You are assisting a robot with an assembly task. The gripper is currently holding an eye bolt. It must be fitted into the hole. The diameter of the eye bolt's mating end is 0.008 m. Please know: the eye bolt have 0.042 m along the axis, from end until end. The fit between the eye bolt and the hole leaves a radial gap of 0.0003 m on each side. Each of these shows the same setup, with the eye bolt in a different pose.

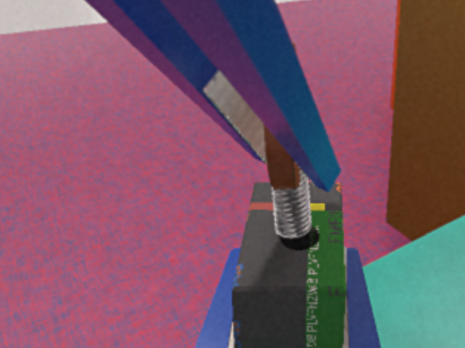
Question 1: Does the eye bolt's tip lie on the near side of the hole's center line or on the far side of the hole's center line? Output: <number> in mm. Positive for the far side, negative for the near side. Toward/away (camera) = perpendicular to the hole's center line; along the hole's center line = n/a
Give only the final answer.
2
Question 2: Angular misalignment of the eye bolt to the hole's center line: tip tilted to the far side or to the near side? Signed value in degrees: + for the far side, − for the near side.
-3
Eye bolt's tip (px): (293, 228)
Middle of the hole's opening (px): (299, 236)
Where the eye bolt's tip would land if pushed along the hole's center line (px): (293, 229)

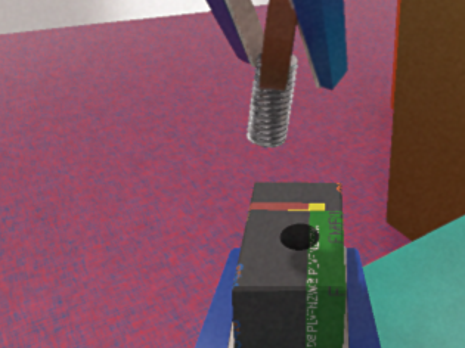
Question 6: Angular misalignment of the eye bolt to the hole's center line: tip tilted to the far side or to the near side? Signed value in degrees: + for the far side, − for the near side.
2
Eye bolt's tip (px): (266, 137)
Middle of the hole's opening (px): (299, 236)
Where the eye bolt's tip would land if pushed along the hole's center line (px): (268, 236)

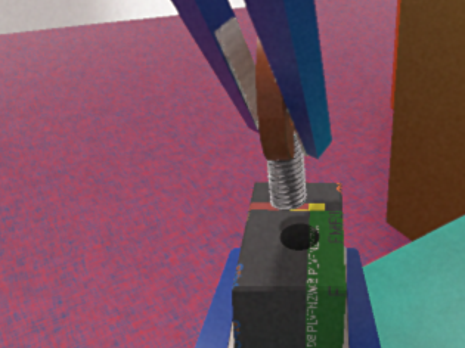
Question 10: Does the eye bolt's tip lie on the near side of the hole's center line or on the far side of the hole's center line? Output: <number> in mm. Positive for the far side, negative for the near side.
5
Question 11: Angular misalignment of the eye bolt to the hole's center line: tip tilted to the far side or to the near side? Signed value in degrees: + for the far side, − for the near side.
-2
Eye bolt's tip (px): (288, 200)
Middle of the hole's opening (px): (299, 236)
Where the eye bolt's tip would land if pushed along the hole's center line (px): (288, 222)

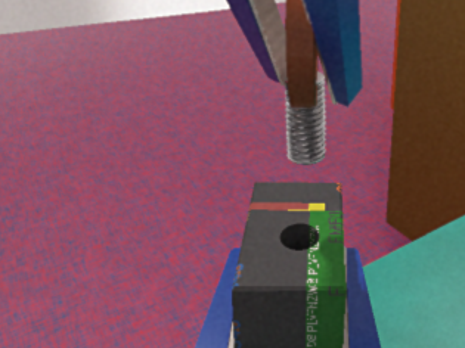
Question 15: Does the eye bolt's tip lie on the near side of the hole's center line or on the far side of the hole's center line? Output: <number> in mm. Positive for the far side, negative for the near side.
2
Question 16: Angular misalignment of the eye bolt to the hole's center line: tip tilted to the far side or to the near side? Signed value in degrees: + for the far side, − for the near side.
-1
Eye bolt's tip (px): (306, 155)
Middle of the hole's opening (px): (299, 236)
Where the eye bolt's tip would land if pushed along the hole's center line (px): (305, 231)

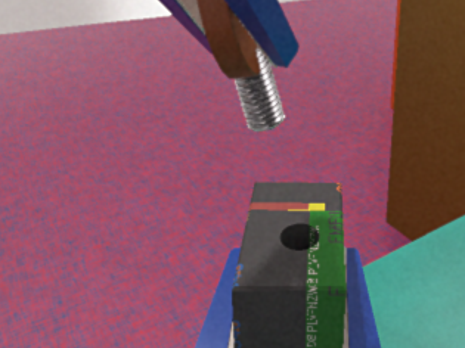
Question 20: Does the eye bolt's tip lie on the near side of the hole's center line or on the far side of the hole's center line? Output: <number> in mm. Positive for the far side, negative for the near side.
7
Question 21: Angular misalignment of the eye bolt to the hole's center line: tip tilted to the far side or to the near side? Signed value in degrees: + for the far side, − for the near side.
2
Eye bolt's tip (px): (266, 121)
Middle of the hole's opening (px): (299, 236)
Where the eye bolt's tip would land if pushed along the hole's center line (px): (267, 217)

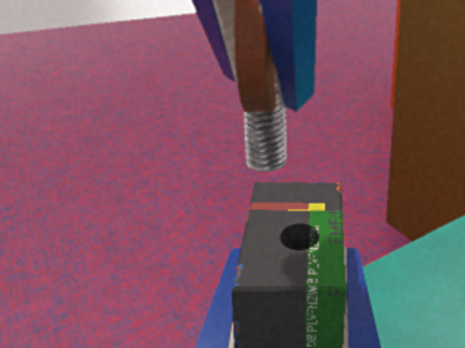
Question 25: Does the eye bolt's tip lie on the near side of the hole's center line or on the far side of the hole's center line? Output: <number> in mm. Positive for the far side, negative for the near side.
-2
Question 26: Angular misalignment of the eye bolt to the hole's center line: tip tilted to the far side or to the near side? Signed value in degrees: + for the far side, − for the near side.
-1
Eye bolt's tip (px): (266, 161)
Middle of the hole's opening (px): (299, 236)
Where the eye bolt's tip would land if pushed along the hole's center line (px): (268, 245)

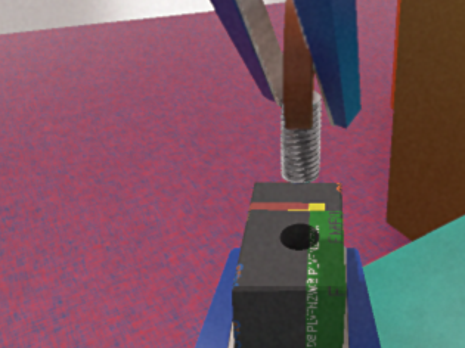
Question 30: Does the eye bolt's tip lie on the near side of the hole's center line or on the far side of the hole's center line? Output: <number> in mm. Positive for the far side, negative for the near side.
0
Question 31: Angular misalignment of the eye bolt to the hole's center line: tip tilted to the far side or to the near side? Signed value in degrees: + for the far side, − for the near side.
0
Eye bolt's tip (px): (300, 173)
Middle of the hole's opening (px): (299, 236)
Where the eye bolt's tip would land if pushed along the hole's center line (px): (299, 236)

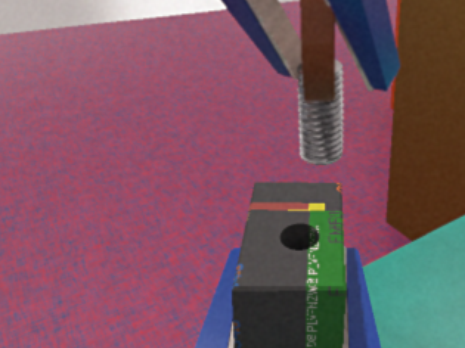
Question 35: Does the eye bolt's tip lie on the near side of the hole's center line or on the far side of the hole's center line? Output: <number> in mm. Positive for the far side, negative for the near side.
-10
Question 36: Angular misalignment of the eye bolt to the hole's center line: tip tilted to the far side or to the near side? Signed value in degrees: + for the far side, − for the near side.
1
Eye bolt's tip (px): (321, 153)
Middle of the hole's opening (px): (299, 236)
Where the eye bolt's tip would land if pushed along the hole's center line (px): (318, 268)
